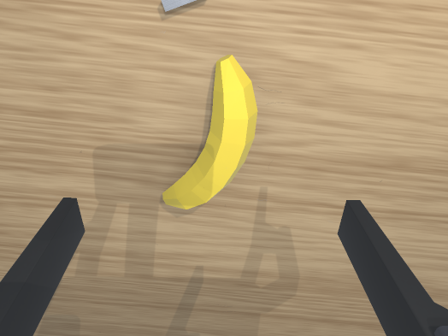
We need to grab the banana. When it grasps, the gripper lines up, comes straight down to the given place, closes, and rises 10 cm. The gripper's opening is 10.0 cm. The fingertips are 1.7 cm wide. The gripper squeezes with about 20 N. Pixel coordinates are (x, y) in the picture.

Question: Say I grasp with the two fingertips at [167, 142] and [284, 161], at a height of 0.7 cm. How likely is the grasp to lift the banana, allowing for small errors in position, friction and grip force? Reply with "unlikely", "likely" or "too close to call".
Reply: likely
